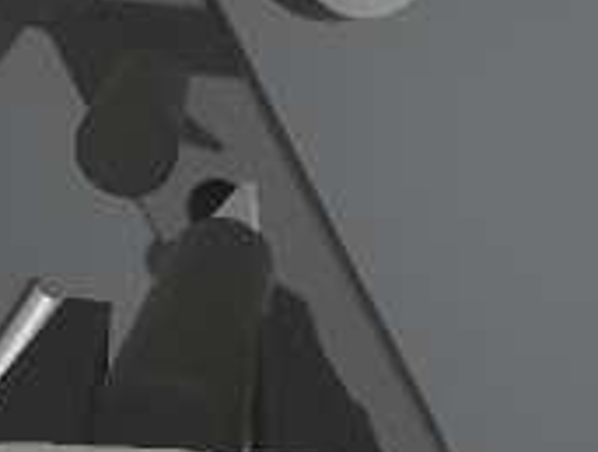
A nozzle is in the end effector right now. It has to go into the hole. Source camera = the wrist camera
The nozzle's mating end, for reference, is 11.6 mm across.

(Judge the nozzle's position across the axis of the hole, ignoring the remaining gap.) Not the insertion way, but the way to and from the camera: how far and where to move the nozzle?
8.8 mm farther from the camera

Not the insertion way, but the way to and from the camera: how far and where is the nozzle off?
8.8 mm too close to the camera

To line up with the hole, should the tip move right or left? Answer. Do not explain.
Left

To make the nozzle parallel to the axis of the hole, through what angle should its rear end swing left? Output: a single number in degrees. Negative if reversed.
-6
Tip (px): [248, 185]
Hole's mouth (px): [215, 207]
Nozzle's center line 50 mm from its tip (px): [219, 272]
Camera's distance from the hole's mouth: 21.9 cm

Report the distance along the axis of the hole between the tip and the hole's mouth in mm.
Unclear from this far: roughly 8 to 31 mm. A closer look would settle it.
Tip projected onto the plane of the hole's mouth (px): [246, 164]
